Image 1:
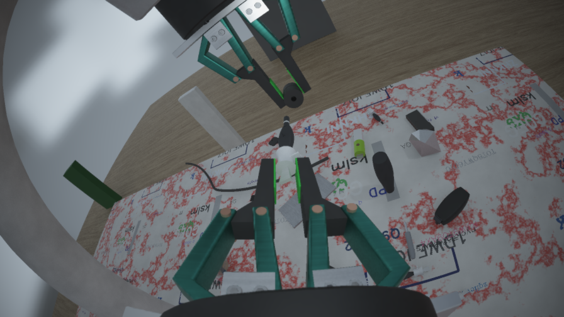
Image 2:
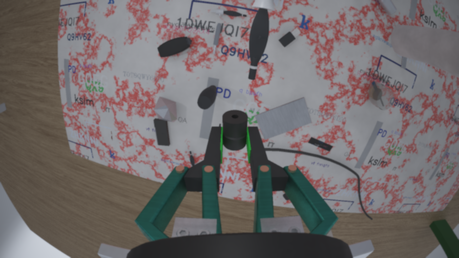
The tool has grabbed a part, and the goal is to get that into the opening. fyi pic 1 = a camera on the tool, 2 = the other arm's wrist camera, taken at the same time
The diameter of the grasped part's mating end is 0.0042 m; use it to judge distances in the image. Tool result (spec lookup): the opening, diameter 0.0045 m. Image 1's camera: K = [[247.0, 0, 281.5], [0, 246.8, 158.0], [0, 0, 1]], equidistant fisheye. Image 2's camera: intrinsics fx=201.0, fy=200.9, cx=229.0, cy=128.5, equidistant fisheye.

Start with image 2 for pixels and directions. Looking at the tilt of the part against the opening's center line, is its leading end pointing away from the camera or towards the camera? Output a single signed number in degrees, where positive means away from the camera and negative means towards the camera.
-6
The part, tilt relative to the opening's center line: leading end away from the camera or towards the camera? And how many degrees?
Towards, 6°
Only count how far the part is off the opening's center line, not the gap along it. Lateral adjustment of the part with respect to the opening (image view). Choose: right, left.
Left
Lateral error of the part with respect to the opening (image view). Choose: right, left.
Right
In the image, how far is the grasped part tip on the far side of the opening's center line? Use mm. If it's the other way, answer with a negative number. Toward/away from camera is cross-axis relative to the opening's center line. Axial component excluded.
+2.0
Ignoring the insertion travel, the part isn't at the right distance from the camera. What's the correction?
Bring it closer to the camera.
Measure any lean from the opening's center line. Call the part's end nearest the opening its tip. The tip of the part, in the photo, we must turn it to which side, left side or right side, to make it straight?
right
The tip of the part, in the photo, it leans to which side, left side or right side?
left
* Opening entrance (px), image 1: (293, 98)
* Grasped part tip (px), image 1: (286, 118)
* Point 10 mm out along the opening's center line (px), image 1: (294, 102)
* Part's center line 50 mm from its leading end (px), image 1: (285, 163)
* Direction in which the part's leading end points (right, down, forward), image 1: [0.02, -0.65, 0.76]
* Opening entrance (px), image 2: (235, 116)
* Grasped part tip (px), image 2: (251, 78)
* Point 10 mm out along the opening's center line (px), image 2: (235, 103)
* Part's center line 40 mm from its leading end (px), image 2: (262, 11)
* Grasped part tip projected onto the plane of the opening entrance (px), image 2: (249, 115)
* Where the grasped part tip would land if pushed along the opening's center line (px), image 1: (285, 106)
